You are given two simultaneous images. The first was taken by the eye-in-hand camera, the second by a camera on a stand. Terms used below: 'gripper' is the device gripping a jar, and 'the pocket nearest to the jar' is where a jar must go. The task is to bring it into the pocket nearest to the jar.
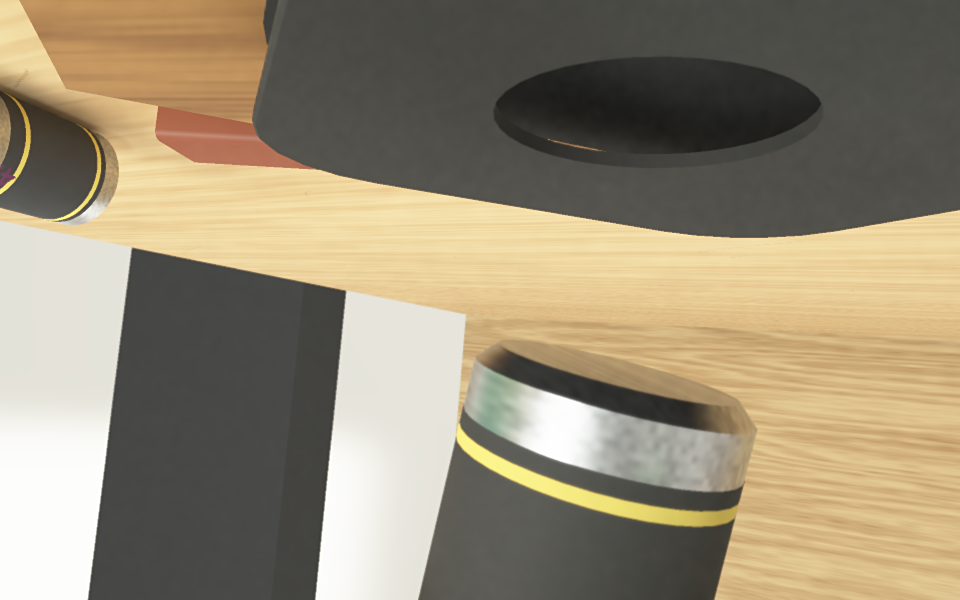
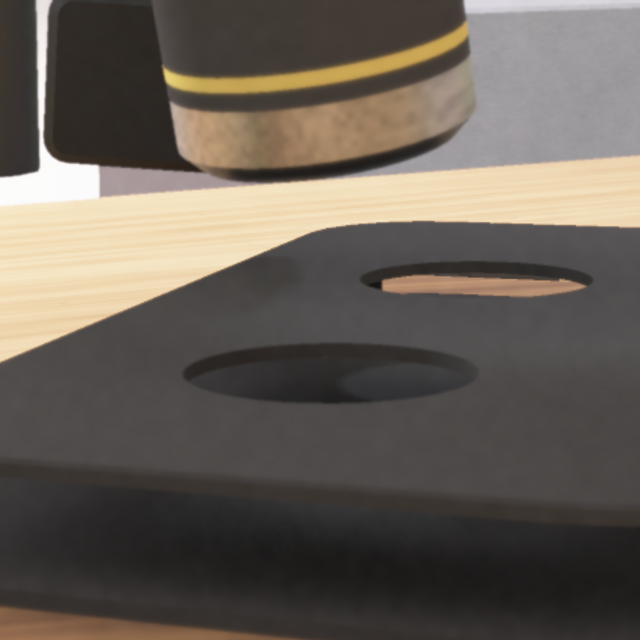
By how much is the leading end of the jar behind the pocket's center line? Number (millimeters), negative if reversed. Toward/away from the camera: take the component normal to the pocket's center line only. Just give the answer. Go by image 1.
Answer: 7
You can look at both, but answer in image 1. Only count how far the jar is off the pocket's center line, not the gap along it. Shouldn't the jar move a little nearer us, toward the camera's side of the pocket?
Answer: Yes
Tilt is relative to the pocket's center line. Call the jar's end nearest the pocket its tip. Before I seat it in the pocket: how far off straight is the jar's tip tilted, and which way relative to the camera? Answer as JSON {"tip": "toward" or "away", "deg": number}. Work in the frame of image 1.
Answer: {"tip": "toward", "deg": 6}
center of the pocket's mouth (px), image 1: [649, 123]
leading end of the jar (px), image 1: [615, 369]
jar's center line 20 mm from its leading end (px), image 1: [570, 554]
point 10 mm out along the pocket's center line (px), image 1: [643, 226]
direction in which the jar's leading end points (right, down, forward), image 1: [0.23, -0.97, -0.05]
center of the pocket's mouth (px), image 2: [330, 371]
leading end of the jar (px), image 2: [329, 144]
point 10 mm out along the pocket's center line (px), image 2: [330, 274]
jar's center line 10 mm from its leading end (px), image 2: [314, 42]
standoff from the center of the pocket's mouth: 24 mm
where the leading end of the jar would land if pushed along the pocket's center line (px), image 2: [331, 385]
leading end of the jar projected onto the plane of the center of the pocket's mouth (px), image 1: [630, 145]
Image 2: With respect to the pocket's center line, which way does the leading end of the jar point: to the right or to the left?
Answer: right
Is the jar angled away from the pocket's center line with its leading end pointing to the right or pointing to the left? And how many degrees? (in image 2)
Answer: right, 8°
